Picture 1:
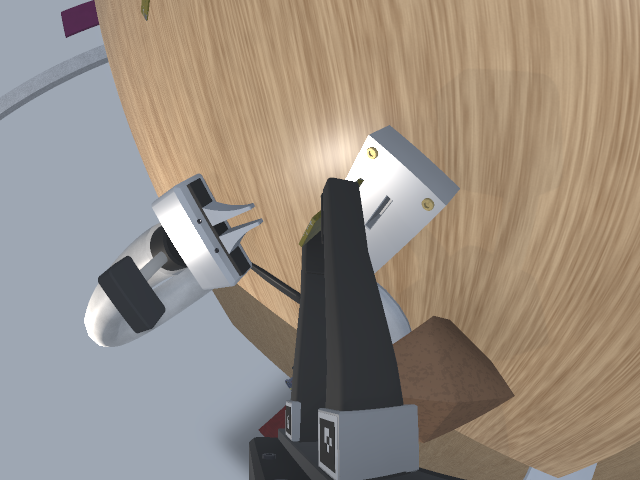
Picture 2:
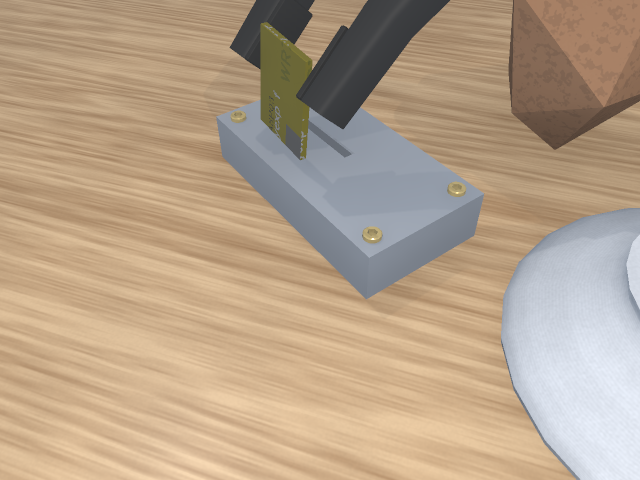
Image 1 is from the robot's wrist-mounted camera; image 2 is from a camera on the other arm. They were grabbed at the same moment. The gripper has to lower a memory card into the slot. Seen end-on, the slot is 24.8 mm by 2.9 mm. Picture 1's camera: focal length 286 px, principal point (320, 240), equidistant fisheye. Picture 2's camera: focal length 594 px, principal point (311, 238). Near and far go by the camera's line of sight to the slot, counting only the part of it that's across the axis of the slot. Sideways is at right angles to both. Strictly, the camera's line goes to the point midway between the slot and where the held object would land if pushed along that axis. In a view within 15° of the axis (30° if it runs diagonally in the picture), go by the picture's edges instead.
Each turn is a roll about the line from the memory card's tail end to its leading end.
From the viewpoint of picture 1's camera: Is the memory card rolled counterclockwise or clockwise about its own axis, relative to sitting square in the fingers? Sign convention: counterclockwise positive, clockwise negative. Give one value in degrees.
-3
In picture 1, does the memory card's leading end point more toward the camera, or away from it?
away
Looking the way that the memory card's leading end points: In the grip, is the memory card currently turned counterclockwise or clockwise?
clockwise
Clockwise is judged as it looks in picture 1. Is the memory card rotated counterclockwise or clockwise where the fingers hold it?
clockwise
